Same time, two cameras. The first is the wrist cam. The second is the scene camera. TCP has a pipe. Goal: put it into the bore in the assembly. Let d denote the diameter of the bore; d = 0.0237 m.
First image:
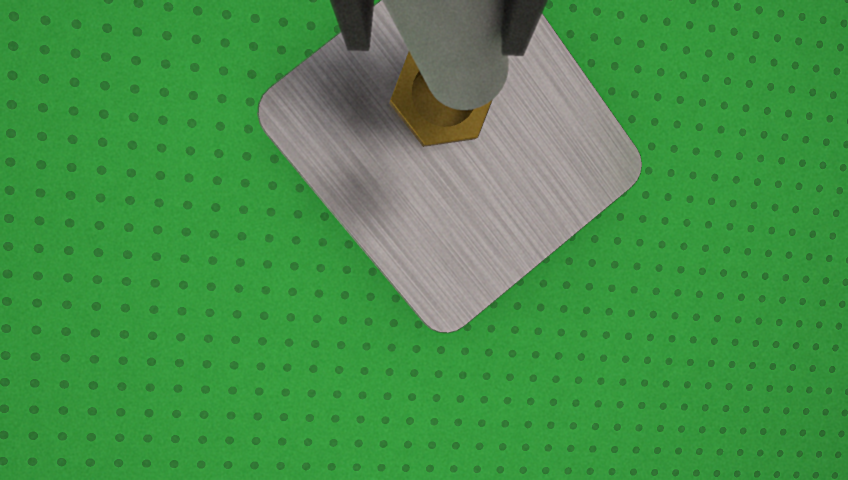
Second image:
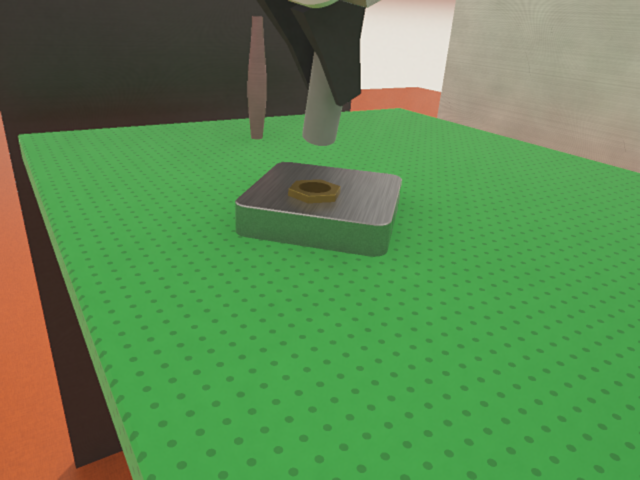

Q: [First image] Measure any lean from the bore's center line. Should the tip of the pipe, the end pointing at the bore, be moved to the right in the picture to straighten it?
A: No
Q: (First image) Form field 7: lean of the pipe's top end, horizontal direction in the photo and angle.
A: Left, 18°
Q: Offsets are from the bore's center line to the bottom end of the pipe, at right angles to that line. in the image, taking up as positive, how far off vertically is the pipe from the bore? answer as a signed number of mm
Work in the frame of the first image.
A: -0.9 mm
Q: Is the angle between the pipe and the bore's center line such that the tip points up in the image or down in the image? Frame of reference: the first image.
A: Down
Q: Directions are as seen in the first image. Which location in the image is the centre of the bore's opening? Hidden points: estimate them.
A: (444, 93)
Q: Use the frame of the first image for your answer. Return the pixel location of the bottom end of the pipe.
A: (466, 68)
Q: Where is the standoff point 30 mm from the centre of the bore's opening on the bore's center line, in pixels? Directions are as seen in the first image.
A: (461, 71)
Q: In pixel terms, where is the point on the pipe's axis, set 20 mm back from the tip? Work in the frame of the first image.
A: (457, 37)
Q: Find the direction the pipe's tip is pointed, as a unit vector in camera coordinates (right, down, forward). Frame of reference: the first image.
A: [0.19, 0.04, 0.98]
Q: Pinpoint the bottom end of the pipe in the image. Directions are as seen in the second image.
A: (319, 136)
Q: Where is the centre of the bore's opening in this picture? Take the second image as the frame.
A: (314, 187)
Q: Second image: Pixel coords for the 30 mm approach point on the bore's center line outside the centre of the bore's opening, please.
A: (317, 146)
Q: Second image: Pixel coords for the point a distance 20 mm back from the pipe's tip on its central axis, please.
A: (323, 110)
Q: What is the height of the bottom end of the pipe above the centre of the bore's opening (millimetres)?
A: 36.8
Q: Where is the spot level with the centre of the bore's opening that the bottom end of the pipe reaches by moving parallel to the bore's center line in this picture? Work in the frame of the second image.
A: (315, 187)
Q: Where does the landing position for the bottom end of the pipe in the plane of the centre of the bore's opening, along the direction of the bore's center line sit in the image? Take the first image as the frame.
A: (444, 95)
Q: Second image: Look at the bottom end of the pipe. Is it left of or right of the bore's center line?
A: Right
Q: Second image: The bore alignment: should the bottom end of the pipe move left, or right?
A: Left
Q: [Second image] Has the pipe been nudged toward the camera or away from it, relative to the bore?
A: Away from it
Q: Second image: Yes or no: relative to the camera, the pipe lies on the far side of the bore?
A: Yes
